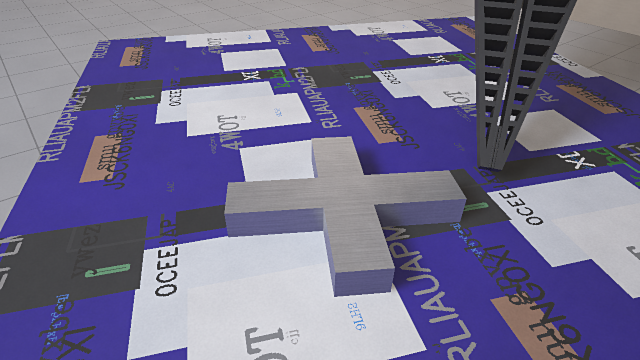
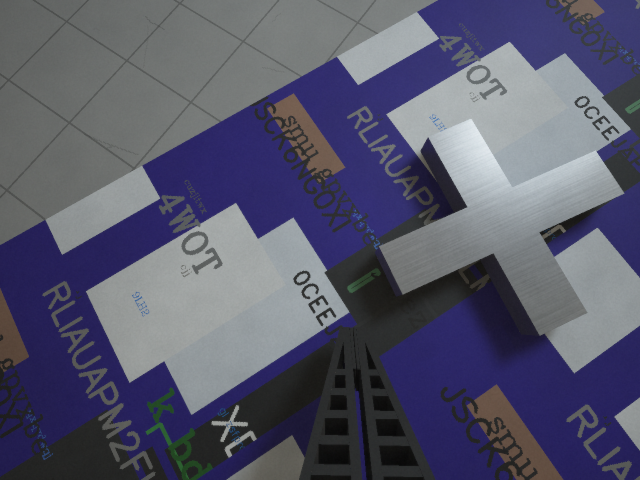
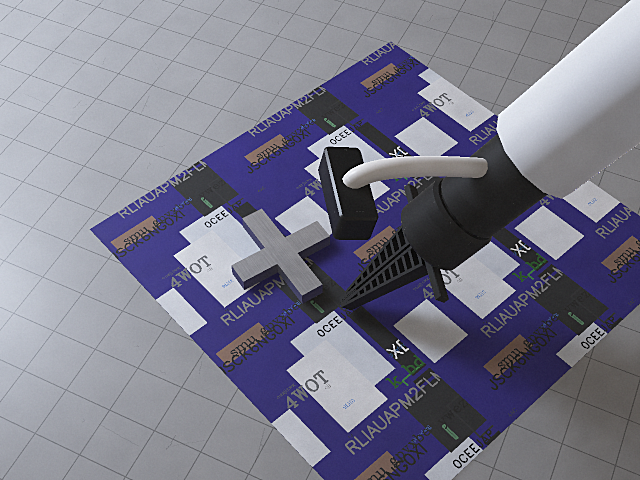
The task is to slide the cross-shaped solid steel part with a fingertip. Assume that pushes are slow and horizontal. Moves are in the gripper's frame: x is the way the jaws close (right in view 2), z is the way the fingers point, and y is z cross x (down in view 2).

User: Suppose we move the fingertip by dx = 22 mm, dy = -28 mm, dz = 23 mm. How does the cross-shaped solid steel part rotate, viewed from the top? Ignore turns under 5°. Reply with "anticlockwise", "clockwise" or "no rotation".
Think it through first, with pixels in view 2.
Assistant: The push goes from (352, 338) to (406, 246).
In view 2, it goes mostly up.
The center of mass is at (495, 223).
The push's line passes left of the center of mass.
Pushing up, left of the center of mass, turns it clockwise.
Answer: clockwise

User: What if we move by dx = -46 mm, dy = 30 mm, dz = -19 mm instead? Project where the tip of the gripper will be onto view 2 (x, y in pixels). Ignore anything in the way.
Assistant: (228, 434)
